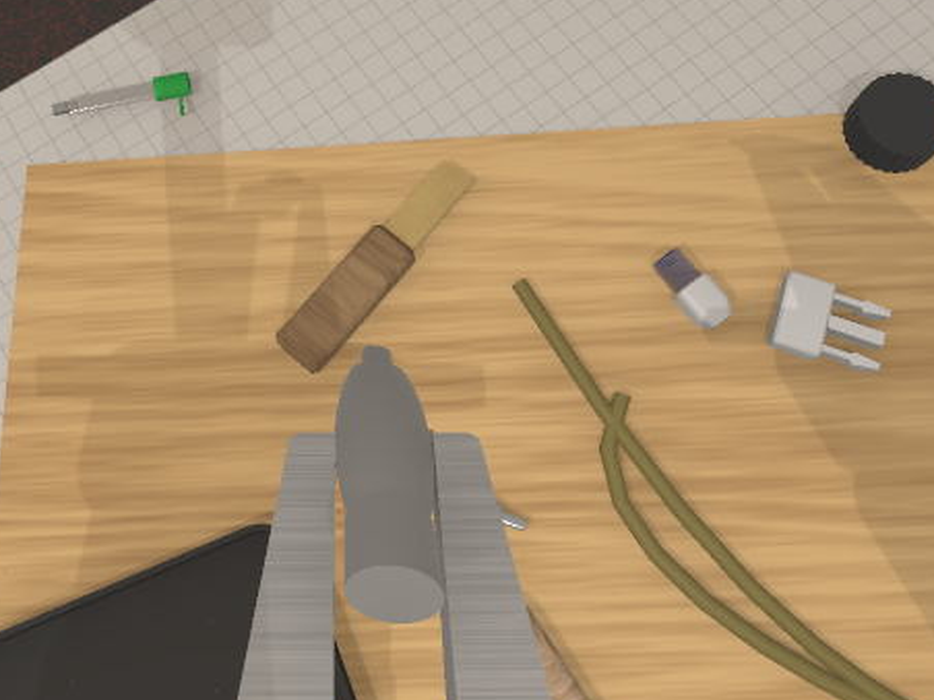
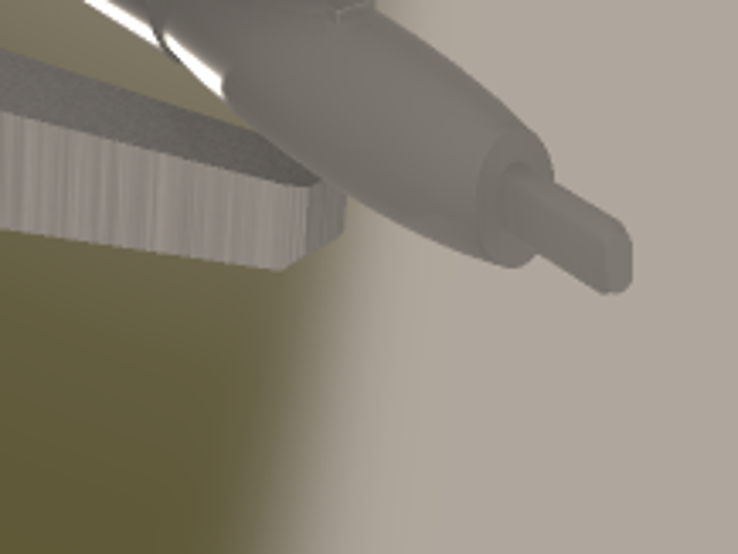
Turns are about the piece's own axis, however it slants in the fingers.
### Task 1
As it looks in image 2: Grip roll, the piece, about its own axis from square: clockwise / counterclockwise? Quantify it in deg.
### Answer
10 degrees counterclockwise
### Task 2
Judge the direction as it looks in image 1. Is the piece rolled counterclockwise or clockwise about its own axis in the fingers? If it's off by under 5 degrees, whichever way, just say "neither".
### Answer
clockwise
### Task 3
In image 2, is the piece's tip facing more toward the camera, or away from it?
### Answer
toward
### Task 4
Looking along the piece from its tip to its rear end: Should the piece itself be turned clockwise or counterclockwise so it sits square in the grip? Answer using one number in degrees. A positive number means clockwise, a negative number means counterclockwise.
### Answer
10
